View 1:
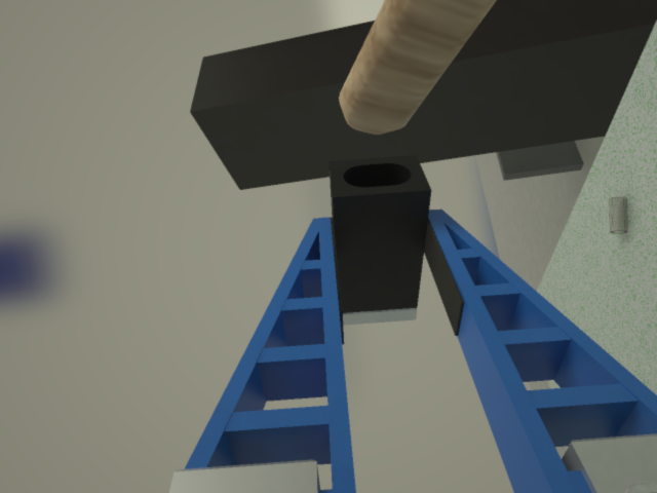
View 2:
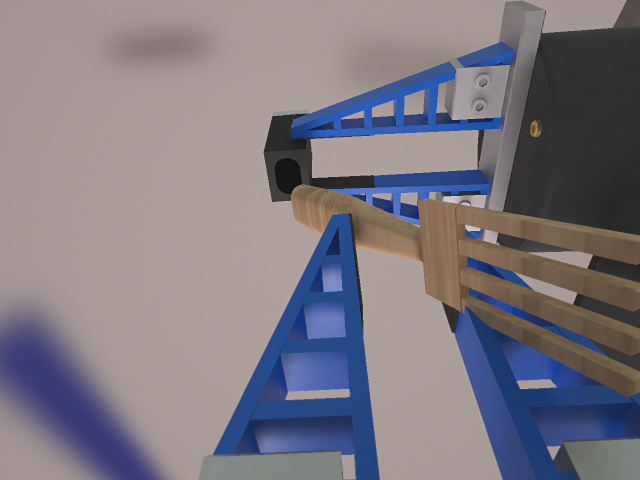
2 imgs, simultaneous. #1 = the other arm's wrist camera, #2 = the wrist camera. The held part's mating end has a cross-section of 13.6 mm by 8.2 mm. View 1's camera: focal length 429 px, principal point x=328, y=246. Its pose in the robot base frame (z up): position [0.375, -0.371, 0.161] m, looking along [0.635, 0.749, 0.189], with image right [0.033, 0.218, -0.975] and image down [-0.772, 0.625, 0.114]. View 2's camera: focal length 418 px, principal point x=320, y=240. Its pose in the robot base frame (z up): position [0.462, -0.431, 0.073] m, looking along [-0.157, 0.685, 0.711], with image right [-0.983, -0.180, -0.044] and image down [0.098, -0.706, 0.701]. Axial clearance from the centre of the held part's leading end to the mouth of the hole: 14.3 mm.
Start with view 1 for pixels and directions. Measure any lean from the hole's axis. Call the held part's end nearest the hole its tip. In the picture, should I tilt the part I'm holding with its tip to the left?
No
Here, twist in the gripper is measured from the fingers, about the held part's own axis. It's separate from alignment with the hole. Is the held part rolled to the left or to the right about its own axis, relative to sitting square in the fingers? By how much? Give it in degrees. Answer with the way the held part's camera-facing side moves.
right, 5°
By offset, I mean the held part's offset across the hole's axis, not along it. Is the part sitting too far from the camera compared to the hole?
No
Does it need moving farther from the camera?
Yes.
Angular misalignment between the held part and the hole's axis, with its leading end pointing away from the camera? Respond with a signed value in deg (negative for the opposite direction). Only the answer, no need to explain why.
23
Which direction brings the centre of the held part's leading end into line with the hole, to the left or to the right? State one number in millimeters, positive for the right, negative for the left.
2.5
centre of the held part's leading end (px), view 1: x=365, y=122
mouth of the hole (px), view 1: x=377, y=174
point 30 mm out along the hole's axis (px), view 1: x=380, y=24
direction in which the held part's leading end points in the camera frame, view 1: [-0.32, 0.41, 0.85]
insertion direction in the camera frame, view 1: [0.05, 0.76, 0.64]
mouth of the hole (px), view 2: x=288, y=176
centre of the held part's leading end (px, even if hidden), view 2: x=300, y=203
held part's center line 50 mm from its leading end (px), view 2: x=372, y=228
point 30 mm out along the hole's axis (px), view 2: x=282, y=222
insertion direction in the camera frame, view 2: [-0.01, -0.59, 0.81]
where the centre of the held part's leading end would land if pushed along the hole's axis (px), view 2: x=301, y=183
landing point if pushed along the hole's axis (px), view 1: x=365, y=186
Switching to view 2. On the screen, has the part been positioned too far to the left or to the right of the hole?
It has been positioned too far to the right.
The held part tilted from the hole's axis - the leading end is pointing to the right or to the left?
left
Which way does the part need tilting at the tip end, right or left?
Right
